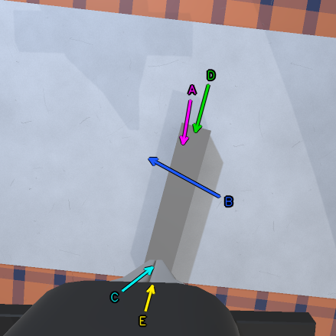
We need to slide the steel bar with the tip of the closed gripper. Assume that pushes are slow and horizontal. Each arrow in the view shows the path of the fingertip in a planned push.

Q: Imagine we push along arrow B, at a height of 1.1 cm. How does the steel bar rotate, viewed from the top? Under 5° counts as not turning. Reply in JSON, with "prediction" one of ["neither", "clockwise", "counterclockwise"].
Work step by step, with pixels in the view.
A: The push goes from (219, 196) to (150, 158).
In the view, it goes mostly left.
The center of mass is at (172, 213).
The push's line passes above the center of mass.
Pushing left, above the center of mass, turns it counterclockwise.
Answer: {"prediction": "counterclockwise"}
